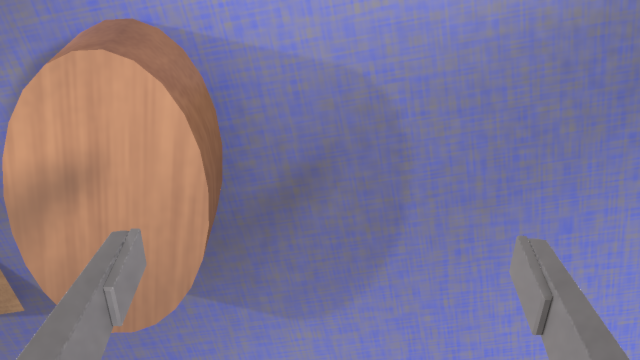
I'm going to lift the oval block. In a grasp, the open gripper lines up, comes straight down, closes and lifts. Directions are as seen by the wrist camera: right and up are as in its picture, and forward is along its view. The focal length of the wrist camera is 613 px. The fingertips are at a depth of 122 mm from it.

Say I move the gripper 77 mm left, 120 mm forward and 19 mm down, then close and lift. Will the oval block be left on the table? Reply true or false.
false

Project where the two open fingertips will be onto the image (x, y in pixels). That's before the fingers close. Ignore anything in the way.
(37, 260) and (221, 264)

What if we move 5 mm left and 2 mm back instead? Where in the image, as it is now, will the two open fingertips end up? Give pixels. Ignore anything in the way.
(113, 247) and (488, 254)

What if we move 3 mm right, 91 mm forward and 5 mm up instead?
(227, 204) and (438, 208)
